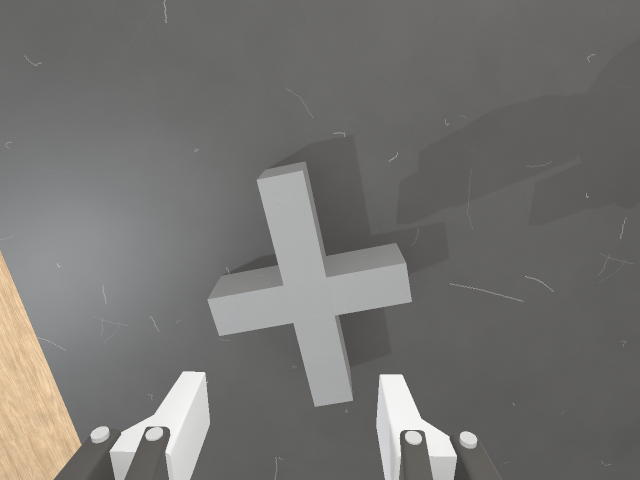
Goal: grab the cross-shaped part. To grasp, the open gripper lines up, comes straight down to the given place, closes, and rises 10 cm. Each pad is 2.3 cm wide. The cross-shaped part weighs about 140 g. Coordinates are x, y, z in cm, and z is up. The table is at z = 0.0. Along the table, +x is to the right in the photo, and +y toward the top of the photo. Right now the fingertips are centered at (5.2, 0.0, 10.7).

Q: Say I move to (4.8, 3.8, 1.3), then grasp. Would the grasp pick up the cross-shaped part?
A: Yes

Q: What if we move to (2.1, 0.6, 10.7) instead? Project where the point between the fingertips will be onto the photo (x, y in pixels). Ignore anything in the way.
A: (205, 384)

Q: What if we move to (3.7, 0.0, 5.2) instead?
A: (269, 320)

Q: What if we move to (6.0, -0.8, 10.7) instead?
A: (316, 417)

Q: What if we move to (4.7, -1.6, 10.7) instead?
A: (280, 433)
